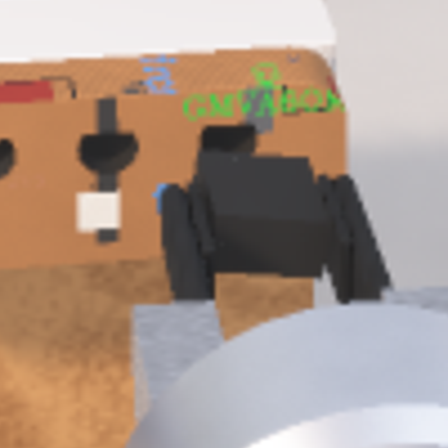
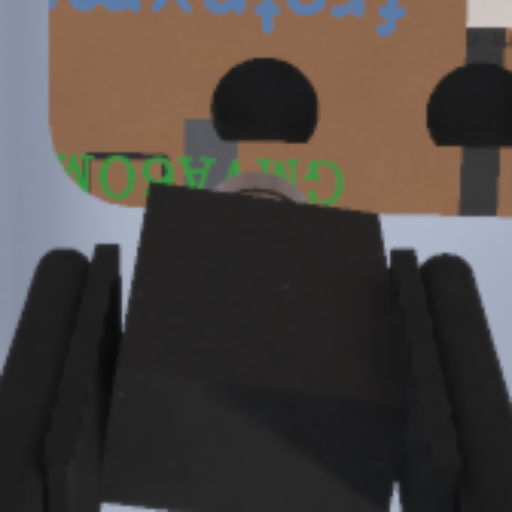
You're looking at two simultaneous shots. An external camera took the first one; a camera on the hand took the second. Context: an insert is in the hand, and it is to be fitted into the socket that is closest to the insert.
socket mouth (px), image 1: (228, 140)
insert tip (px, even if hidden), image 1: (245, 167)
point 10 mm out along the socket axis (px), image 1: (235, 163)
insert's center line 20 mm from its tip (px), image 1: (256, 205)
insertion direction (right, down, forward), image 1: [-0.21, -0.48, 0.85]
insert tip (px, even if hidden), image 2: (255, 220)
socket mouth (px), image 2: (264, 110)
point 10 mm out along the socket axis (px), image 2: (262, 133)
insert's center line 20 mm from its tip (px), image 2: (254, 319)
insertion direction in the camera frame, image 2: [0.02, -0.16, 0.99]
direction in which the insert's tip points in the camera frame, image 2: [0.00, -0.29, 0.96]
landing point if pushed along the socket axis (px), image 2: (262, 158)
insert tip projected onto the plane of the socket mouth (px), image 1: (229, 116)
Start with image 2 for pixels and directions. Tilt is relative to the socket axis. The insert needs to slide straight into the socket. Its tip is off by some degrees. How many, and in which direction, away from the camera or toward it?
7.4 degrees, toward the camera.
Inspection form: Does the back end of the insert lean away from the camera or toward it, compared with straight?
The back end leans 7.4° away from the camera.
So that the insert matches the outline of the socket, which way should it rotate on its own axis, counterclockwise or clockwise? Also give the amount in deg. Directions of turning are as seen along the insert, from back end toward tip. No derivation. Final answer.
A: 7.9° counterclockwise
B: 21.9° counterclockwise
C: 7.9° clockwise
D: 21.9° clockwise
A
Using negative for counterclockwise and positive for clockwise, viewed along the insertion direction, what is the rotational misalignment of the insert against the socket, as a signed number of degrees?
+7.9°
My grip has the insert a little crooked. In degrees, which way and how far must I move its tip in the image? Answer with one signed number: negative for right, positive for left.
-2.3°
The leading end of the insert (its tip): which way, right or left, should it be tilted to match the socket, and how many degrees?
Right, 2.3°
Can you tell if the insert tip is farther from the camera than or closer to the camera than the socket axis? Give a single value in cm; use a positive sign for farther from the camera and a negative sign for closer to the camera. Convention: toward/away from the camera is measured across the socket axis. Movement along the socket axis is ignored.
+0.6
